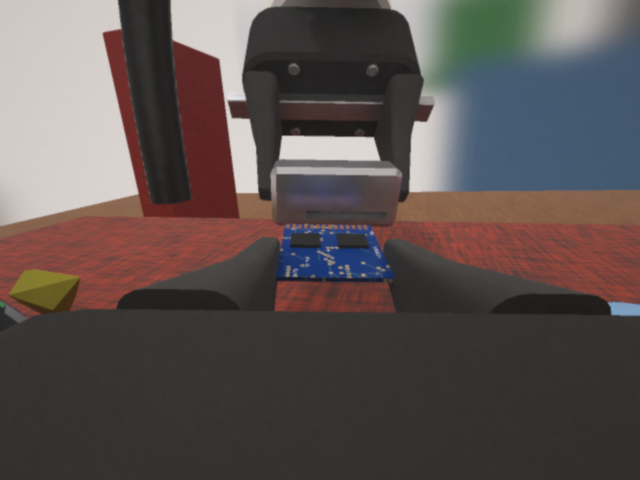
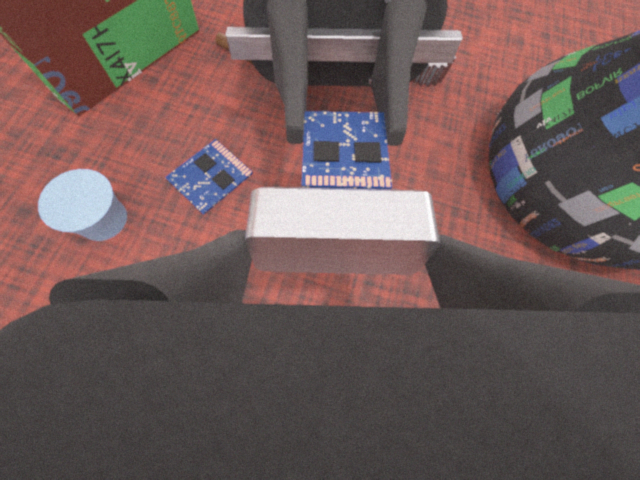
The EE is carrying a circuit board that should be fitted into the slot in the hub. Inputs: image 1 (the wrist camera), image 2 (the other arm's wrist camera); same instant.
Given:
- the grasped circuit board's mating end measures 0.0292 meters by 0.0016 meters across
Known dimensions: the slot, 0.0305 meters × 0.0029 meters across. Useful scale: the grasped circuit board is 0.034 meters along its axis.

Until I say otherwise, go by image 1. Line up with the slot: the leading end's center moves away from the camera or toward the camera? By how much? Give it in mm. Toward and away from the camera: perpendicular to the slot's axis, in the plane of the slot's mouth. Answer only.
2 mm away
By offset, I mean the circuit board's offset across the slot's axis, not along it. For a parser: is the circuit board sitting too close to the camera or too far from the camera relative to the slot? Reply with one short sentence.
It is too close to the camera.
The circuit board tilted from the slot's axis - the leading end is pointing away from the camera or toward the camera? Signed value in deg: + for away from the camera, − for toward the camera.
0.0
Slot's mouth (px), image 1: [346, 215]
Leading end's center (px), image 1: [327, 226]
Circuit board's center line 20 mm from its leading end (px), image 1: [331, 253]
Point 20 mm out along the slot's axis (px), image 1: [353, 237]
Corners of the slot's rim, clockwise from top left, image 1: [305, 211], [387, 212], [386, 219], [305, 218]
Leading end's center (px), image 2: [346, 188]
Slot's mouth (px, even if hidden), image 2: [322, 218]
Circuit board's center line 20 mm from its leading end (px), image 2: [344, 141]
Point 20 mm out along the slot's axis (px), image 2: [322, 167]
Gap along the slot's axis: 11 mm
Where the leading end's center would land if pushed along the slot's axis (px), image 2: [347, 218]
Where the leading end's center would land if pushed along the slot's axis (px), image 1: [325, 214]
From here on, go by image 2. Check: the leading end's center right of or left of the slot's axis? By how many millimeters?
8 mm right
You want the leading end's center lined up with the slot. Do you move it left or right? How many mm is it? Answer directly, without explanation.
8 mm left
